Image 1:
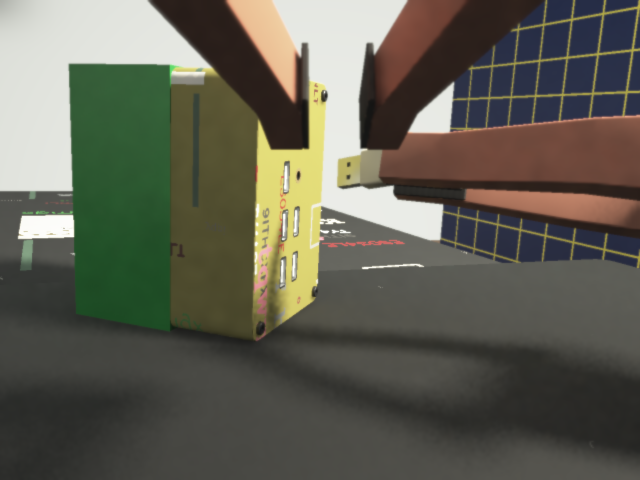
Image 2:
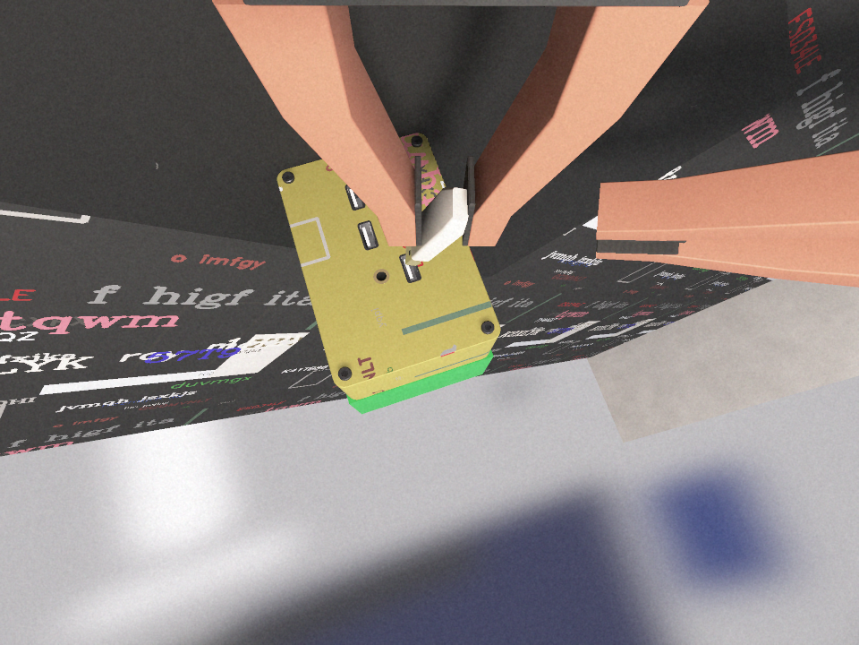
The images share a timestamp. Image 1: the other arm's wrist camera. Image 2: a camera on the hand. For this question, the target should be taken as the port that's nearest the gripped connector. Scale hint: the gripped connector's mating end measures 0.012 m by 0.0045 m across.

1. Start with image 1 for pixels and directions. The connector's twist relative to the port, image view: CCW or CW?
CW
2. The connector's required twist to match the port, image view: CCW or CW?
CCW
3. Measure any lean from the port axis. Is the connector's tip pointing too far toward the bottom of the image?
Yes
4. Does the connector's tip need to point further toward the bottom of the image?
No
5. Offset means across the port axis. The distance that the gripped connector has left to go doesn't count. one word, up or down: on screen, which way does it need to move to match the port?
down
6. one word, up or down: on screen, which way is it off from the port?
up
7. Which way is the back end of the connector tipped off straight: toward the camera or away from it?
The back end is tipped toward the camera.
